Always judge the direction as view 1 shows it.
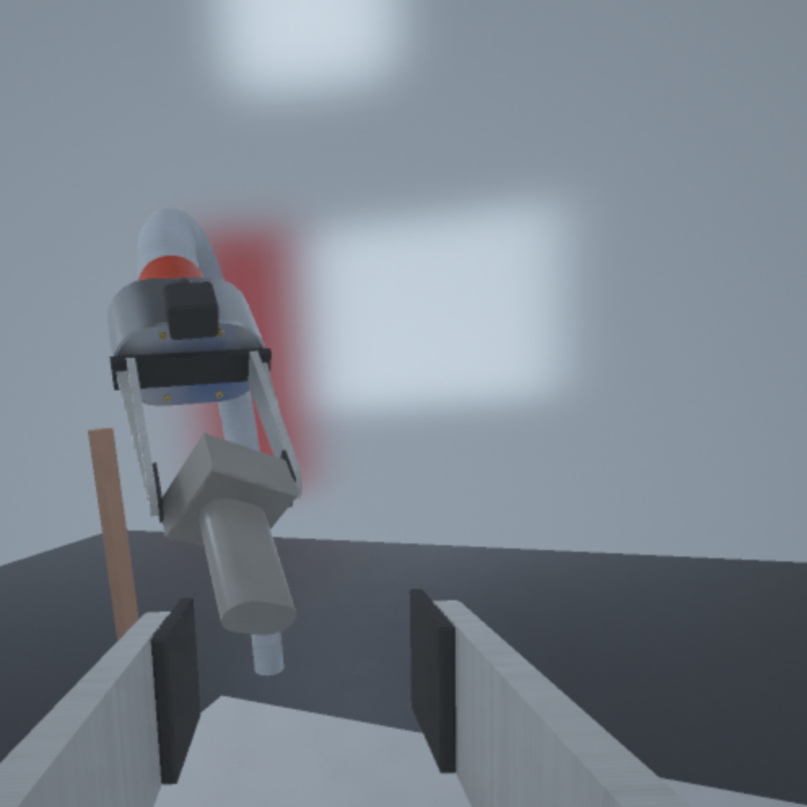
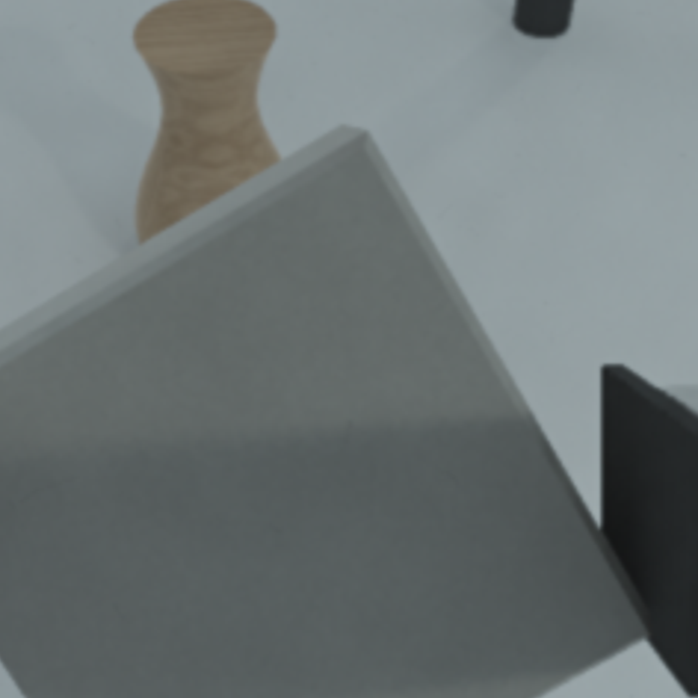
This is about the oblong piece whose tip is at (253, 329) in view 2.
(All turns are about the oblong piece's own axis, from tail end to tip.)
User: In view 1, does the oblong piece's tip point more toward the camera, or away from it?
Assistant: toward
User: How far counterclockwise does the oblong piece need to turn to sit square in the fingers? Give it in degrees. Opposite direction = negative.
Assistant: 29
